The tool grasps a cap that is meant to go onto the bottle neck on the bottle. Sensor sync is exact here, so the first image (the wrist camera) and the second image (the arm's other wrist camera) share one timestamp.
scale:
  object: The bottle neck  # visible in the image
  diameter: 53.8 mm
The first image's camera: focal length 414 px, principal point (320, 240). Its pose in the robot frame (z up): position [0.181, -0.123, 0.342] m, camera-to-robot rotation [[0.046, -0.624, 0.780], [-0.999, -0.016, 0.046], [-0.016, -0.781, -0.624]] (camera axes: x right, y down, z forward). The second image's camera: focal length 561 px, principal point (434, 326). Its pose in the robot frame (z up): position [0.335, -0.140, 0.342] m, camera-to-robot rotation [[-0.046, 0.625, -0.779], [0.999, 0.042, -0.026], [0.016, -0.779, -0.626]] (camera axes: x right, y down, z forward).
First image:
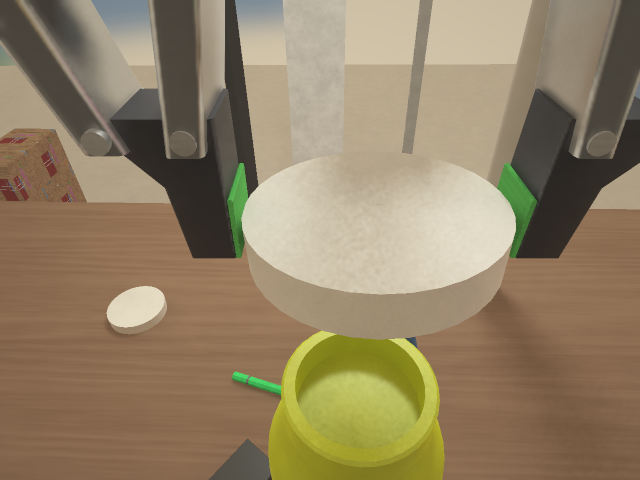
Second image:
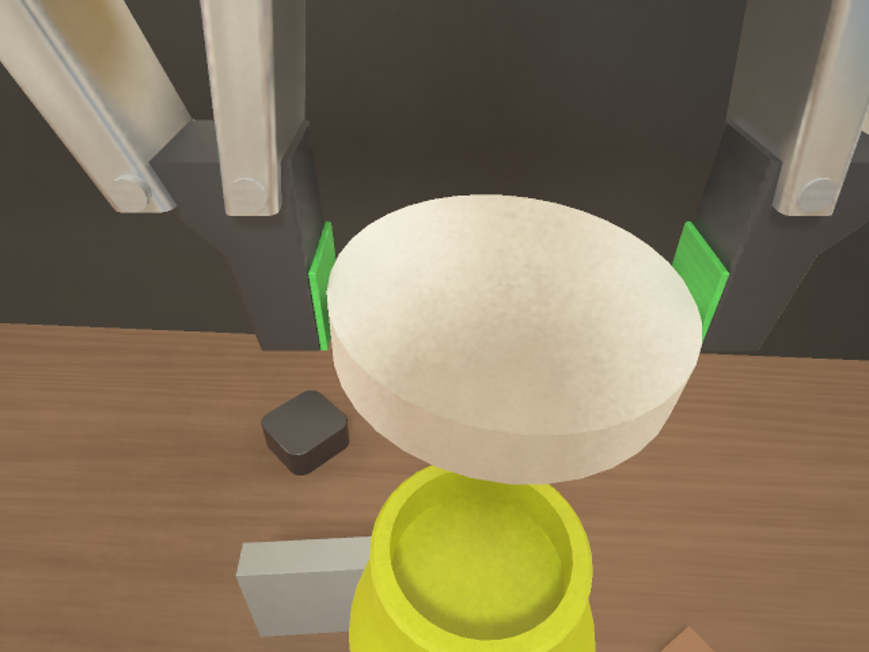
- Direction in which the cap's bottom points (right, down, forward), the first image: [0.05, 0.82, 0.58]
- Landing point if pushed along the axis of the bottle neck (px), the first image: (360, 390)
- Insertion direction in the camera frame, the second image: [-0.02, 0.78, 0.63]
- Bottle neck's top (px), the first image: (359, 383)
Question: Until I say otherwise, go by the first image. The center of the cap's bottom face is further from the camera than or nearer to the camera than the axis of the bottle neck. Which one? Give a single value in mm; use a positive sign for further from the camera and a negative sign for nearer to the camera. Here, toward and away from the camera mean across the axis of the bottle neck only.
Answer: -3
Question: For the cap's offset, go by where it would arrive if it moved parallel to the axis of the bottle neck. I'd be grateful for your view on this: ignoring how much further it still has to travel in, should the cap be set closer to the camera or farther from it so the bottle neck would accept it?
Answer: farther
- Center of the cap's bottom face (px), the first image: (372, 245)
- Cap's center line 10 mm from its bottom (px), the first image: (373, 209)
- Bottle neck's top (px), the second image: (480, 543)
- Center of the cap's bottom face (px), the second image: (502, 337)
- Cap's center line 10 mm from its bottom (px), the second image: (510, 292)
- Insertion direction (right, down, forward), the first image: [0.02, 0.78, 0.62]
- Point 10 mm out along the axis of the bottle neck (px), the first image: (360, 365)
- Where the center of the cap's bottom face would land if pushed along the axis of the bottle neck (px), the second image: (479, 533)
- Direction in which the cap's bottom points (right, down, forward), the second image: [-0.05, 0.74, 0.67]
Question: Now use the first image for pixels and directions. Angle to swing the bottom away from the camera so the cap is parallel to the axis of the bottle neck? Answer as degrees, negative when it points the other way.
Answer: 3
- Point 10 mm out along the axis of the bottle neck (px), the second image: (483, 520)
